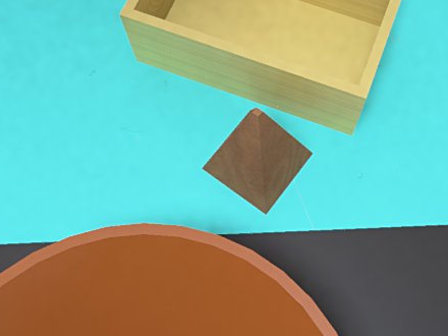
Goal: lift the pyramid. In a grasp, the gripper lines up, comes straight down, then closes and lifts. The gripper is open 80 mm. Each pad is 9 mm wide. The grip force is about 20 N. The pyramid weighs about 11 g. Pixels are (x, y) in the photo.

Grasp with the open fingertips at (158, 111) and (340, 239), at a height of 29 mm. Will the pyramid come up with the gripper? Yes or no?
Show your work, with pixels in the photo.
Way in: clear.
Between the pads: nothing. They close 4 mm to the side of it.
Answer: No
